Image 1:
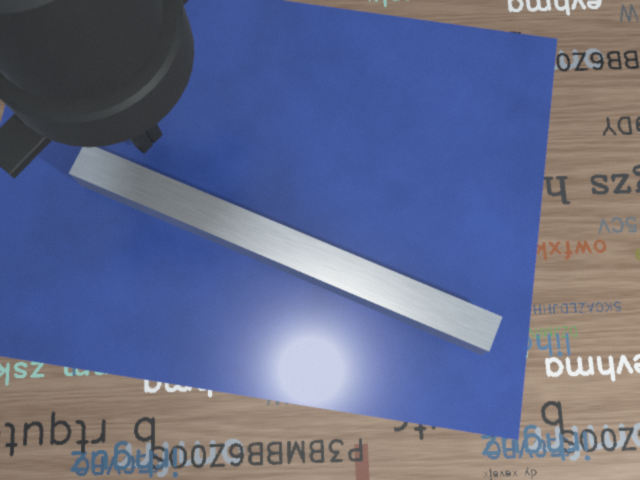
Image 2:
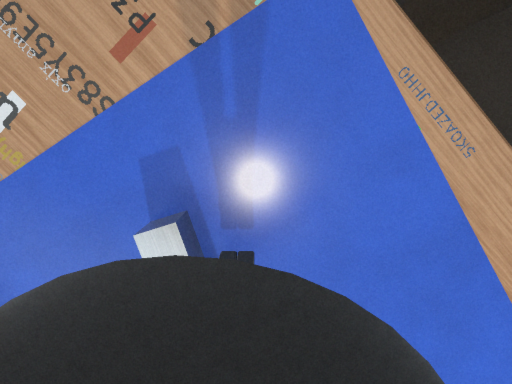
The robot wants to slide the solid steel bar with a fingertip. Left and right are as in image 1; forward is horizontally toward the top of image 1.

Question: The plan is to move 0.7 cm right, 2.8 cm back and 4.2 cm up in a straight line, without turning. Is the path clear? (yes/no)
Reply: yes
